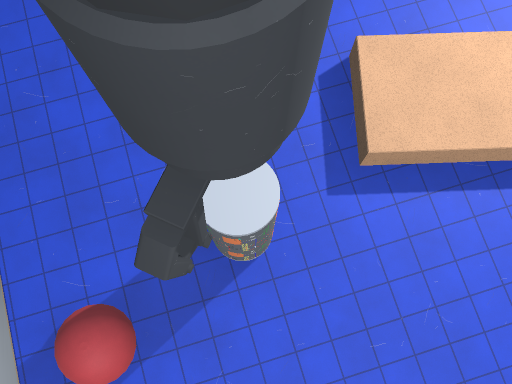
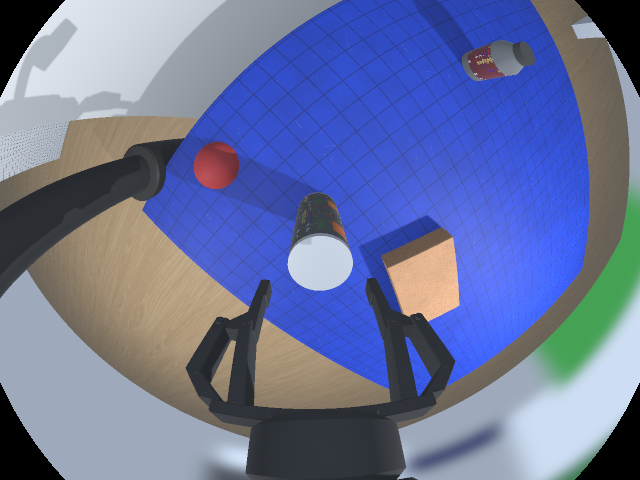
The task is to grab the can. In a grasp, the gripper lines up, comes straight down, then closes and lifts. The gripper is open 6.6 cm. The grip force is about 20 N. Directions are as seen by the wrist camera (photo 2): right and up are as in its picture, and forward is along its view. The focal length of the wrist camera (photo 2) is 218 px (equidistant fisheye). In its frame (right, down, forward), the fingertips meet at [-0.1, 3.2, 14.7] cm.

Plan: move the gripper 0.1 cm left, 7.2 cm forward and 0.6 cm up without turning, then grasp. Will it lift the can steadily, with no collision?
No
